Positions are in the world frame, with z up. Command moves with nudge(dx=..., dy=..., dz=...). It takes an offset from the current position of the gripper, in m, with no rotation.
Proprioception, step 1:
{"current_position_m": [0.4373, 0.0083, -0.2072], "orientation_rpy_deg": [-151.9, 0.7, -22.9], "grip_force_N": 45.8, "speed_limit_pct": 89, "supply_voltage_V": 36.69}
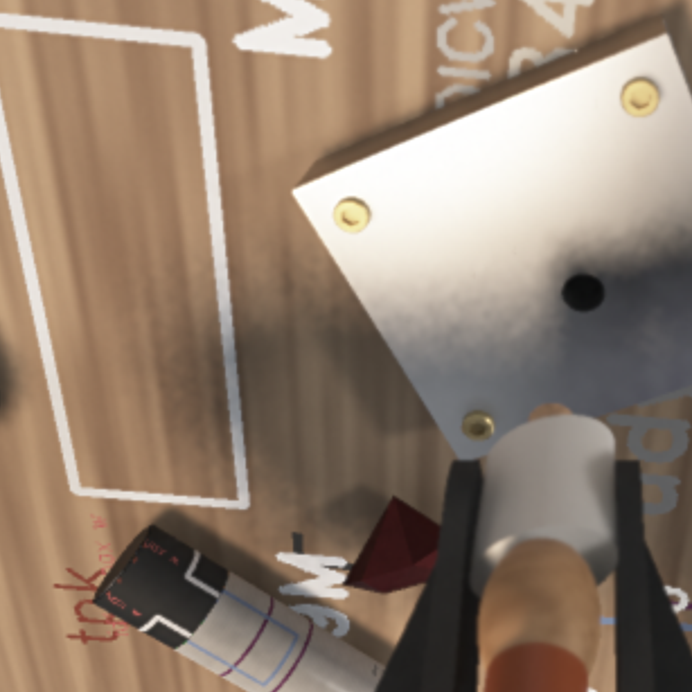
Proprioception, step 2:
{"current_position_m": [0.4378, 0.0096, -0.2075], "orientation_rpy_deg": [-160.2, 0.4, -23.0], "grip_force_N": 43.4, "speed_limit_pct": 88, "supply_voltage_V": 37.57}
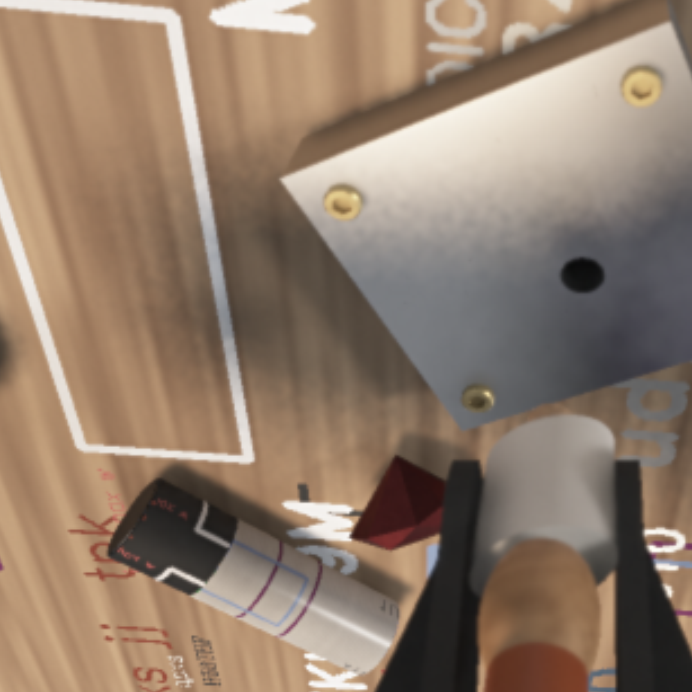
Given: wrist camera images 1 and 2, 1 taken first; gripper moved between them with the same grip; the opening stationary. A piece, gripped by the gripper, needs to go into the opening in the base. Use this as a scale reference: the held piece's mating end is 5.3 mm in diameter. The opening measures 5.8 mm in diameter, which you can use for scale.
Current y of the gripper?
0.0096
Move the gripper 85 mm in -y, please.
nudge(dx=0.0000, dy=-0.0850, dz=0.0000)
